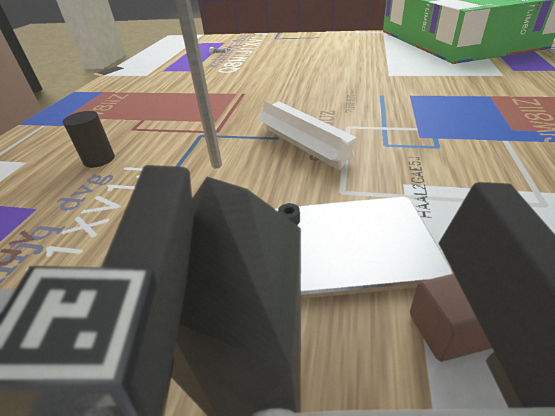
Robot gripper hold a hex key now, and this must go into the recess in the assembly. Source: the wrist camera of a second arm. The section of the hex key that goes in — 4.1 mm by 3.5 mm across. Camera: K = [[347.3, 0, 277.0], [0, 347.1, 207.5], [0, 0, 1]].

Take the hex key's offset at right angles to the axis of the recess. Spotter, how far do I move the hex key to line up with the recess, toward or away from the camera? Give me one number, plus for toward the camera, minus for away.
-3.8 mm

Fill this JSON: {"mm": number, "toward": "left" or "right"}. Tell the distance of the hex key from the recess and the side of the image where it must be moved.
{"mm": 26.3, "toward": "right"}

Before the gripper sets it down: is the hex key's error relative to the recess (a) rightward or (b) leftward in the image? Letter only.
b

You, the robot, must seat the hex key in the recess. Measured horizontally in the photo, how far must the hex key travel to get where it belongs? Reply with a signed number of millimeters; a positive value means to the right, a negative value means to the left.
+26.3 mm
